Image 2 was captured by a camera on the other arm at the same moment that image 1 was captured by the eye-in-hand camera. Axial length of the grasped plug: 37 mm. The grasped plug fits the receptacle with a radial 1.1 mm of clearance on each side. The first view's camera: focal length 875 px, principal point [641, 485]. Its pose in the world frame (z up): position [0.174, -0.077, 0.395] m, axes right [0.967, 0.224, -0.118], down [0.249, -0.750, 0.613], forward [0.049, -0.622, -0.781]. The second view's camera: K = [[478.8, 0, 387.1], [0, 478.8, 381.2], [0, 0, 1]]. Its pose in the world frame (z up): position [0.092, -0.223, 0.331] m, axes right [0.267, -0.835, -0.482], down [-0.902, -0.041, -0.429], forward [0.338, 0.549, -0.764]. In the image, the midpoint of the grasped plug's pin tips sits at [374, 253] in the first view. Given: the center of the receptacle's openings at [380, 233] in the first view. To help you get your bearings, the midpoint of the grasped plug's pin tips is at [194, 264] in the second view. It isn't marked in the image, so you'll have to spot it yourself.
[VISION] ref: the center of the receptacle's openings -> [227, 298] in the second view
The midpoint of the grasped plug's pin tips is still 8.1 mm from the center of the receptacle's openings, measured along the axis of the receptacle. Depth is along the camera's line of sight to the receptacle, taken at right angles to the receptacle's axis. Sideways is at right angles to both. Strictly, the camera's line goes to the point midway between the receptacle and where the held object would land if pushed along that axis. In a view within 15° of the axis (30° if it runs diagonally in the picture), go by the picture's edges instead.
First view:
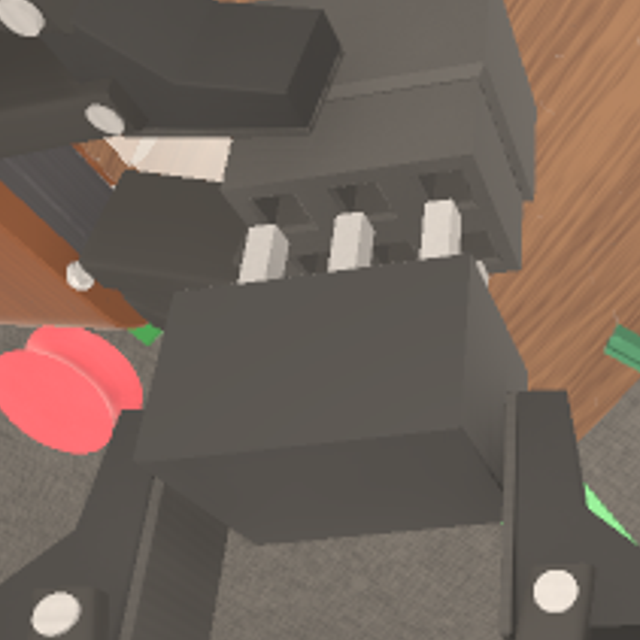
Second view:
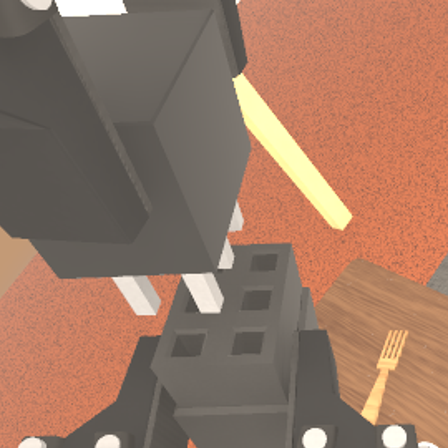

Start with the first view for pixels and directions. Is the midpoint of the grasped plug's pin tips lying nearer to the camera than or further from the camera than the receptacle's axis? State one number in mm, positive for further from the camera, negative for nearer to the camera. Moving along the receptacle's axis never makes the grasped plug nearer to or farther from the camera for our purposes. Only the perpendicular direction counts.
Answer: -5.0
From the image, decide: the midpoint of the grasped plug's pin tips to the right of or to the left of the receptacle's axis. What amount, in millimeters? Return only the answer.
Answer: Left, 0.4 mm
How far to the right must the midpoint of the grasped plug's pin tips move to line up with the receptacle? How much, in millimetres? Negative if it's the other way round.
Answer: +0.4
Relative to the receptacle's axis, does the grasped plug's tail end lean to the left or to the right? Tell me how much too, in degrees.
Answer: 0.0 deg
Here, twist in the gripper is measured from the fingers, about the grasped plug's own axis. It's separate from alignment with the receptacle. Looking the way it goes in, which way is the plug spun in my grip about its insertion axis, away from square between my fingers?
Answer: Counterclockwise
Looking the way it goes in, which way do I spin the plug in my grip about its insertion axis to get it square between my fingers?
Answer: Clockwise
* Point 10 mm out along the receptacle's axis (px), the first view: [373, 287]
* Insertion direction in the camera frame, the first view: [-0.04, -0.90, 0.44]
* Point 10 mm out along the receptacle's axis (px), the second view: [212, 262]
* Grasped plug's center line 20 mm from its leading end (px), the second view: [151, 171]
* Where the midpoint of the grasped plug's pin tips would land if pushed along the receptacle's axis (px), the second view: [208, 293]
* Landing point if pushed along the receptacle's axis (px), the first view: [380, 209]
